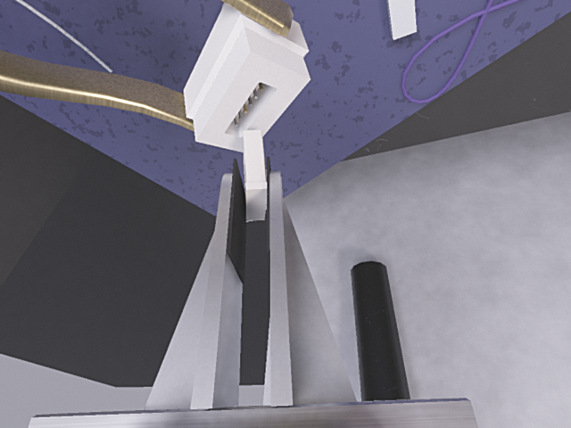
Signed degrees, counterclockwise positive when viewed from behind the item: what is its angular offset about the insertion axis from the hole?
+29

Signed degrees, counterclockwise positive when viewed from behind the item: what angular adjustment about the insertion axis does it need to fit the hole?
-29

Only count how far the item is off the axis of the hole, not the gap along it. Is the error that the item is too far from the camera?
Yes

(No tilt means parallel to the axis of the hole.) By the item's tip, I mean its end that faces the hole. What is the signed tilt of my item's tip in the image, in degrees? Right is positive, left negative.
6°

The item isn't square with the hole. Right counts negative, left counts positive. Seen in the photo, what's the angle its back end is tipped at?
6°

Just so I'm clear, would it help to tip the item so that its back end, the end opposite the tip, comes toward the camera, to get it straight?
Yes

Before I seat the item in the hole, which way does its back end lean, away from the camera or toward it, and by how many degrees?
Away from the camera, by 2 degrees.

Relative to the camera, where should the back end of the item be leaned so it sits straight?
Toward the camera

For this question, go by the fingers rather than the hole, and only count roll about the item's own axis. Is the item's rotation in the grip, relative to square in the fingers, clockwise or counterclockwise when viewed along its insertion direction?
Clockwise

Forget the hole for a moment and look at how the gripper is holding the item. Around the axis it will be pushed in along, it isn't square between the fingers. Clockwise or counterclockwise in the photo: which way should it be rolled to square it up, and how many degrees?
counterclockwise, 8 degrees

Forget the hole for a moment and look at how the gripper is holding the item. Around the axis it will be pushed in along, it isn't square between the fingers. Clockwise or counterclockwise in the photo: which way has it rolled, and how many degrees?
clockwise, 8 degrees
